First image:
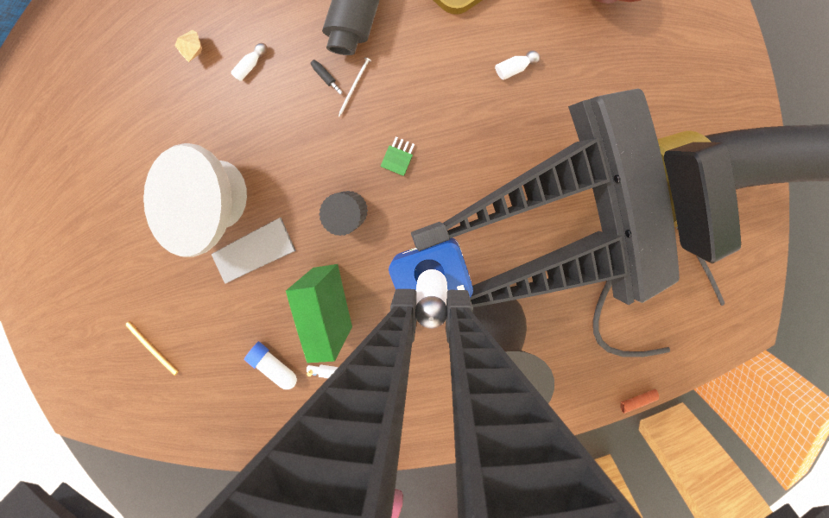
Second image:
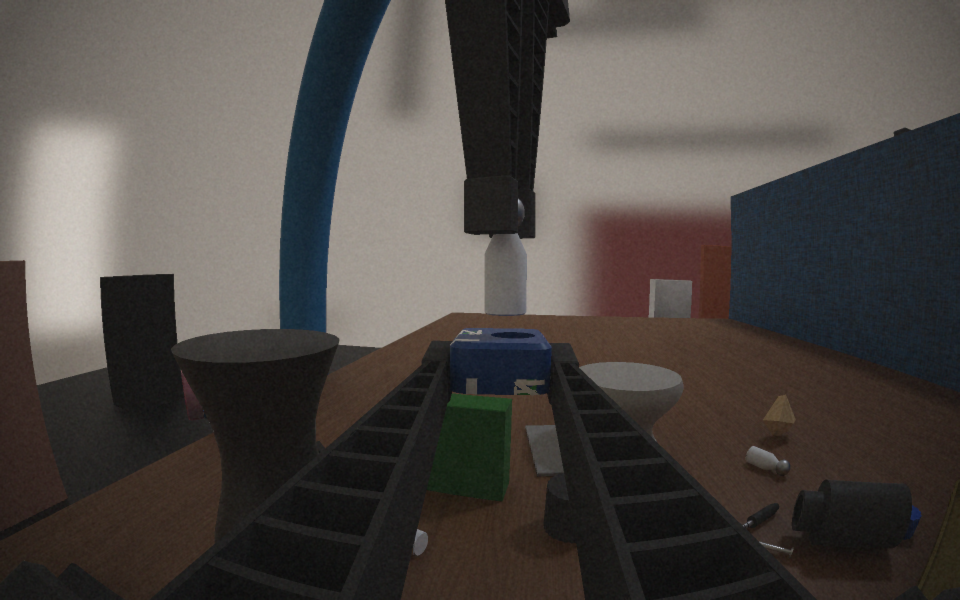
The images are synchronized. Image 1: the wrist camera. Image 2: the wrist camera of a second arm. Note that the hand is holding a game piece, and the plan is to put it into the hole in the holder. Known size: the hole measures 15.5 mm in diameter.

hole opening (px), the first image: (429, 273)
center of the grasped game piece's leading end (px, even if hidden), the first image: (431, 283)
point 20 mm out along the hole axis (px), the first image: (427, 287)
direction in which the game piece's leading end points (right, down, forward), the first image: [0.05, -0.26, 0.96]
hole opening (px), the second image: (512, 335)
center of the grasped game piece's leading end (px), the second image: (505, 313)
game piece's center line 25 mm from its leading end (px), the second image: (505, 240)
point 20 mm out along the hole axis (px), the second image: (514, 277)
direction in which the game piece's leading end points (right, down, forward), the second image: [0.00, 1.00, 0.08]
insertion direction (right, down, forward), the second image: [-0.01, 1.00, 0.06]
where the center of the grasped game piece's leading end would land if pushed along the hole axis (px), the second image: (504, 335)
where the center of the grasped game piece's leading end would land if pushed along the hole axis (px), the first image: (432, 278)
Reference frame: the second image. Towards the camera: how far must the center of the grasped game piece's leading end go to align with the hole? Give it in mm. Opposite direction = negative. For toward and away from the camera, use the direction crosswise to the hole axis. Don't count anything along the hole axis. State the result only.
-1
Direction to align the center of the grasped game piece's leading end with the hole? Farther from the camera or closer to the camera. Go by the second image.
farther
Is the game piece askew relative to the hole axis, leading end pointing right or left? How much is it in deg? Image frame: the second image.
0°
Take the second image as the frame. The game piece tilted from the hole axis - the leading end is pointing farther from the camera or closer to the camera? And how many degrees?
farther, 1°
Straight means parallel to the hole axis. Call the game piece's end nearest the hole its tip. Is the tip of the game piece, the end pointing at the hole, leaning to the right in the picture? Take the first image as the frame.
No
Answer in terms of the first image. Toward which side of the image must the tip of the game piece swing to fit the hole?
Right
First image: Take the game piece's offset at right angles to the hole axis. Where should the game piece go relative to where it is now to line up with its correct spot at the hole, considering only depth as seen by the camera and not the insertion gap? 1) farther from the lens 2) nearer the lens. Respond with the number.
2
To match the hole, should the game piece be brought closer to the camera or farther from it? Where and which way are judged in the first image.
Closer
